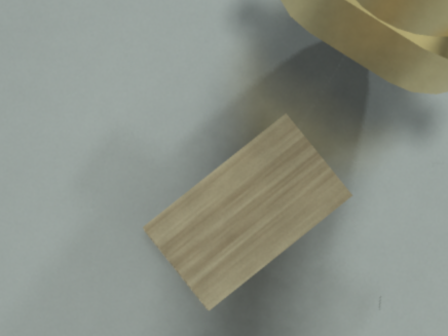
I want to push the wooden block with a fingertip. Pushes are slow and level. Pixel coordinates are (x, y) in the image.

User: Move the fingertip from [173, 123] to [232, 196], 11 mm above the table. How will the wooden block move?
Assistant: It slides along with almost no turn.
